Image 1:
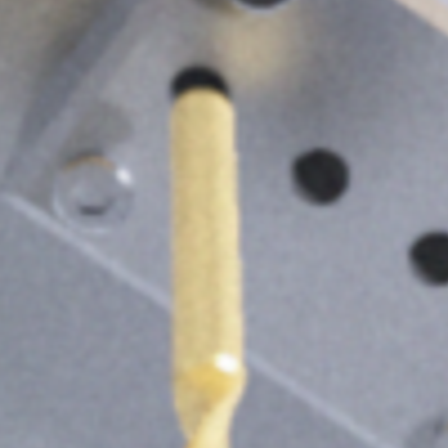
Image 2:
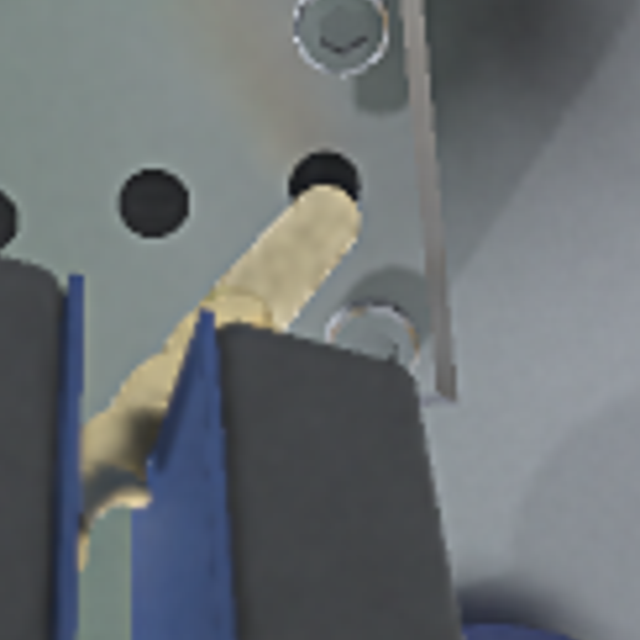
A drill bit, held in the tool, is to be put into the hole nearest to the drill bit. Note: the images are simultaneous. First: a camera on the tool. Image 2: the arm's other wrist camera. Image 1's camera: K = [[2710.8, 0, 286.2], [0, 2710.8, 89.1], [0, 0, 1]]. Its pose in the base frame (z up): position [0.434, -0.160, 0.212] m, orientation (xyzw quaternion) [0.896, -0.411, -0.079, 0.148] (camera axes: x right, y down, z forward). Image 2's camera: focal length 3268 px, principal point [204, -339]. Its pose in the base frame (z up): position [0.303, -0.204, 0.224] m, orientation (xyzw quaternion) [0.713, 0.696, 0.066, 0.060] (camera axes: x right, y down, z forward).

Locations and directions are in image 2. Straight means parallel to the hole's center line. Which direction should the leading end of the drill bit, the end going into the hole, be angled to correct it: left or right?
left
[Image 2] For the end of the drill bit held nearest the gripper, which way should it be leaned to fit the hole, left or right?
right
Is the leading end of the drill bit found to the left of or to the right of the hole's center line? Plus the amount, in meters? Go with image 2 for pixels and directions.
0.0002 m left
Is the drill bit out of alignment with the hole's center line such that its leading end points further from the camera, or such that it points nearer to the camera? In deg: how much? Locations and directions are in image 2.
10° further
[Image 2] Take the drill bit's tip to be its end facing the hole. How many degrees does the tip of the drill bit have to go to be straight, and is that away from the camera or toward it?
10°, toward the camera
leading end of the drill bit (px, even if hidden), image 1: [201, 113]
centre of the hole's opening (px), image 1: [199, 94]
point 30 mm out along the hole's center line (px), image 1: [176, 246]
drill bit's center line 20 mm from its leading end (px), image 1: [205, 279]
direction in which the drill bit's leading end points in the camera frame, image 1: [-0.04, -0.56, 0.83]
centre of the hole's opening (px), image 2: [324, 186]
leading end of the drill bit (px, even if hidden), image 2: [326, 219]
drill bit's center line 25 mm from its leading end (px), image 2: [253, 304]
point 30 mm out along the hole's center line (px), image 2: [349, 364]
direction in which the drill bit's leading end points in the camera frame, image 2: [0.20, -0.02, 0.98]
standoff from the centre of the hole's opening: 0.0050 m
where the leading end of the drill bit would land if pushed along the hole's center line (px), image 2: [322, 193]
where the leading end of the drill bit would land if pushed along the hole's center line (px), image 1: [204, 91]
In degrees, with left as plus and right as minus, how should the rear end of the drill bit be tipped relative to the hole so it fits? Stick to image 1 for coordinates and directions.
+5°
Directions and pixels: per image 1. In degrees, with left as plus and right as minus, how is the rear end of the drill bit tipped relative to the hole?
-5°
